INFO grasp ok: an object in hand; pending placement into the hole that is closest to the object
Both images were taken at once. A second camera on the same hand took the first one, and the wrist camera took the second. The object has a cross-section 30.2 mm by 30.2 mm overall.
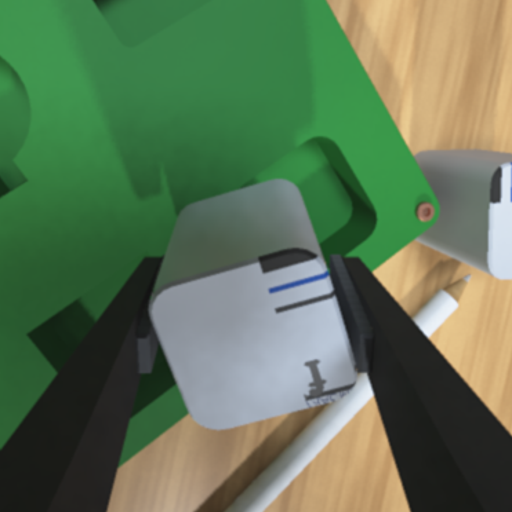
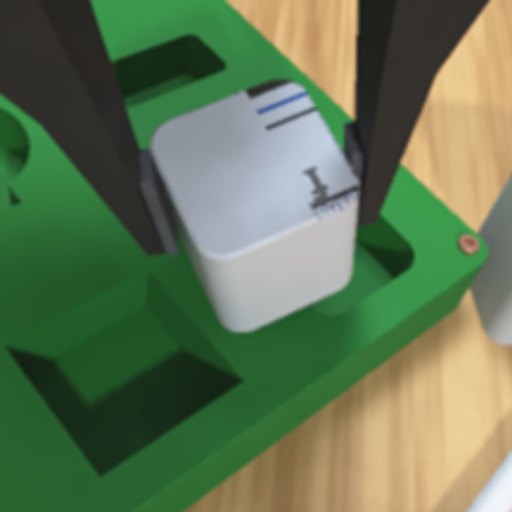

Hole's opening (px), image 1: [308, 212]
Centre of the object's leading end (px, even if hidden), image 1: [250, 247]
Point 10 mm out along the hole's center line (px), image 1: [324, 221]
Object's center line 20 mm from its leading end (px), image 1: [252, 292]
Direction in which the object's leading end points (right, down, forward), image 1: [0.00, -0.23, 0.97]
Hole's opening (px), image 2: [330, 241]
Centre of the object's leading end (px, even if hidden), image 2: [265, 252]
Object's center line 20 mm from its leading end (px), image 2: [259, 207]
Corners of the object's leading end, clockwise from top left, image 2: [176, 225], [297, 174], [357, 279], [230, 338]
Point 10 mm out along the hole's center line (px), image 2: [340, 214]
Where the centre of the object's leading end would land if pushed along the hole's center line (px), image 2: [262, 265]
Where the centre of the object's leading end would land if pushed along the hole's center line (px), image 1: [245, 241]

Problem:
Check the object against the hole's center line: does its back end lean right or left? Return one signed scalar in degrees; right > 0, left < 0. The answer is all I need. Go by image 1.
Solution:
-13.4

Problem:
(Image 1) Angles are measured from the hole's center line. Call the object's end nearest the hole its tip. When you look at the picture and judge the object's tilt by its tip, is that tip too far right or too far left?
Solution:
The tip is too far right.

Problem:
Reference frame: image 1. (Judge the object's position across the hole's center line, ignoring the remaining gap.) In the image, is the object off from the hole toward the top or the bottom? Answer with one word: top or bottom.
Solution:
bottom

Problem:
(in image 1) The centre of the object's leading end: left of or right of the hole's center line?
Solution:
Left

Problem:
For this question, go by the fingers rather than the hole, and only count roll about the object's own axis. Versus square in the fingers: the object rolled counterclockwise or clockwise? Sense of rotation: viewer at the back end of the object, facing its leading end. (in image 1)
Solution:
Counterclockwise

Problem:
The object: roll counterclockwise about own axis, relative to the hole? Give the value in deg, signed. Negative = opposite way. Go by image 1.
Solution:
-14.1

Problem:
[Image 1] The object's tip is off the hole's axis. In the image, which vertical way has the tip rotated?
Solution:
Up

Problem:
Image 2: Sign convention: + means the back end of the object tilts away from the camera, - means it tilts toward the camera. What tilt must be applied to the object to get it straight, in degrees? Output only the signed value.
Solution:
+14.2

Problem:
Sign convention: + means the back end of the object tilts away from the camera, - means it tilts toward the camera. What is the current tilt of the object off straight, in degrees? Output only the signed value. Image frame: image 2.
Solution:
-14.2
